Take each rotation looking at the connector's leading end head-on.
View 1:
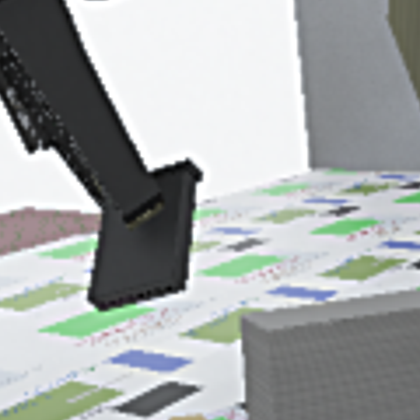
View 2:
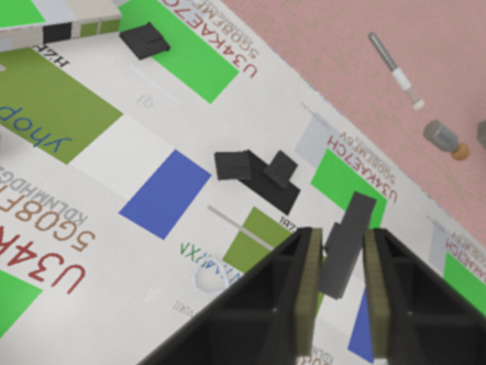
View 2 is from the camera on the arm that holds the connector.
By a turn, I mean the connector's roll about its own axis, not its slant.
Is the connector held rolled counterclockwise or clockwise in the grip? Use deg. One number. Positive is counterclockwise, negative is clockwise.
23
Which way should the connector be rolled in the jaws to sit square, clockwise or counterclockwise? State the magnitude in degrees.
clockwise, 23°
